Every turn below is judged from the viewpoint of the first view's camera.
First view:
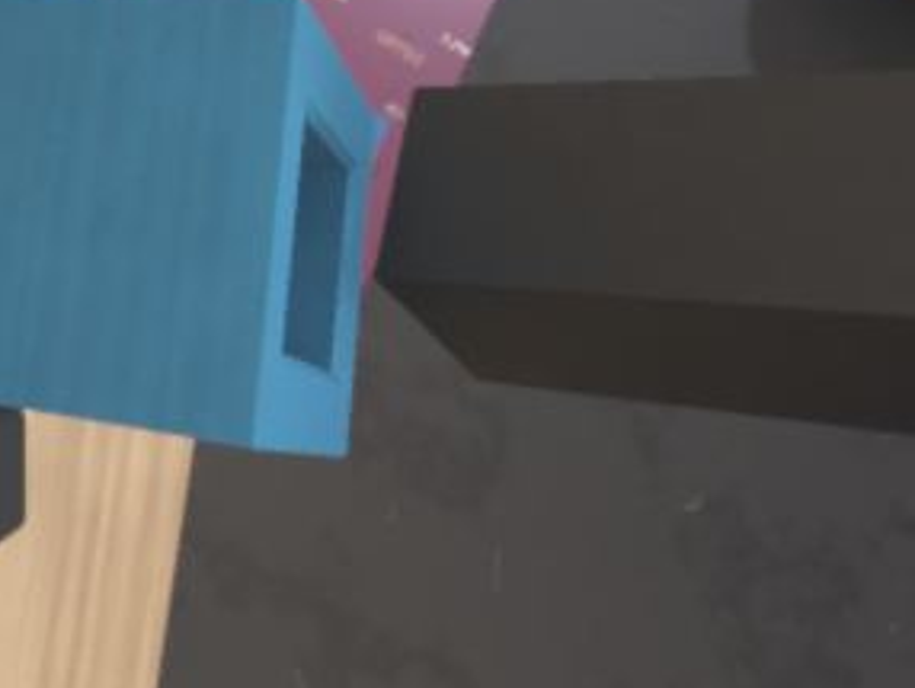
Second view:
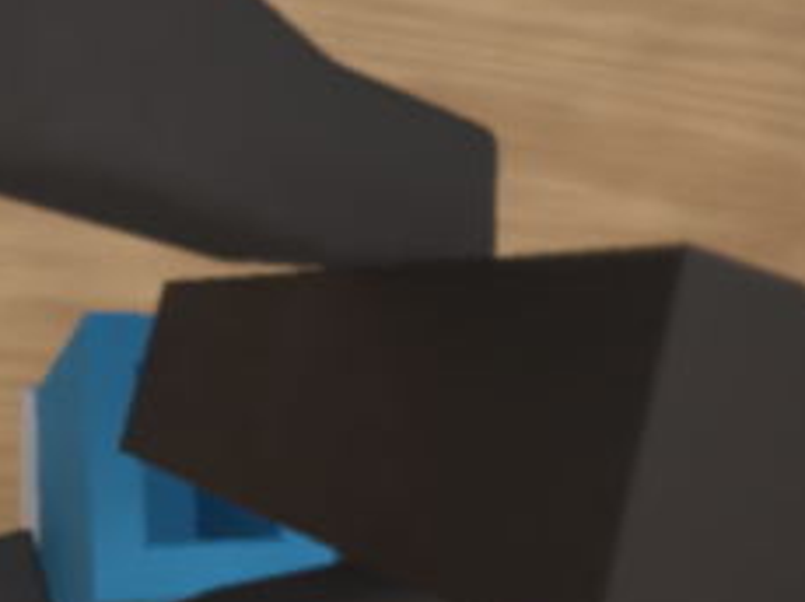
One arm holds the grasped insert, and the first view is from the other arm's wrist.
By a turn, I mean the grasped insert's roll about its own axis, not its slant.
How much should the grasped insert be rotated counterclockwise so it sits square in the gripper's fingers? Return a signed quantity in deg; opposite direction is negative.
14
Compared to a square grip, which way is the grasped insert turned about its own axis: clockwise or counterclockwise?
Clockwise
